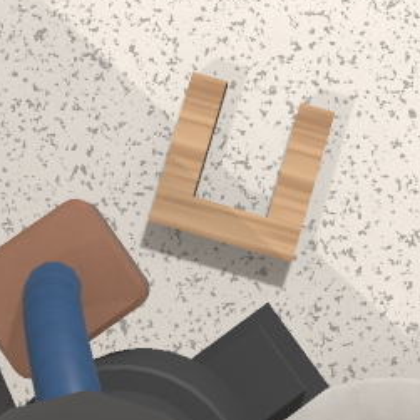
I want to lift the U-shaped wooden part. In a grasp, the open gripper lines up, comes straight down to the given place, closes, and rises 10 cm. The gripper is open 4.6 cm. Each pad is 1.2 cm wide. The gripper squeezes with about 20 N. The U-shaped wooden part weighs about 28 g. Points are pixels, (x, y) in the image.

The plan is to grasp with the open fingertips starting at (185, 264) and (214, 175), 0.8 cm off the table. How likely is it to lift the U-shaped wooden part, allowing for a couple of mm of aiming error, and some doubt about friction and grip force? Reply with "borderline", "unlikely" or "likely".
borderline
